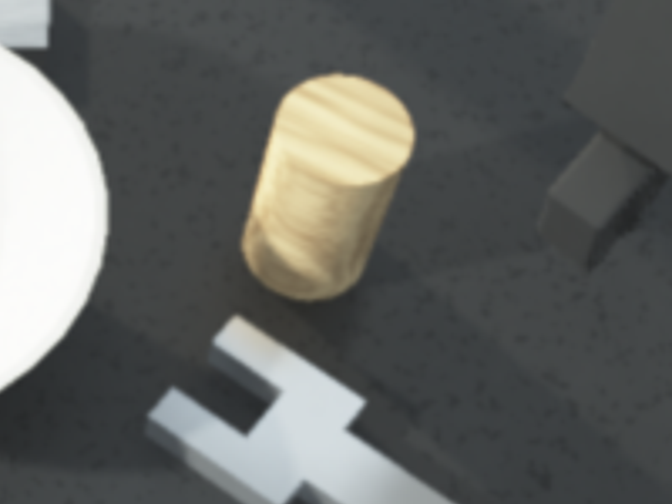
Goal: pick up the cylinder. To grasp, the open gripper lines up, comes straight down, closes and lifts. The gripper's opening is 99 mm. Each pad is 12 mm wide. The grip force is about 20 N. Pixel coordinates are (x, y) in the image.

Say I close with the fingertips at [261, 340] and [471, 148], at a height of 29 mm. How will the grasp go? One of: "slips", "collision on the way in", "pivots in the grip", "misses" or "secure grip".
slips
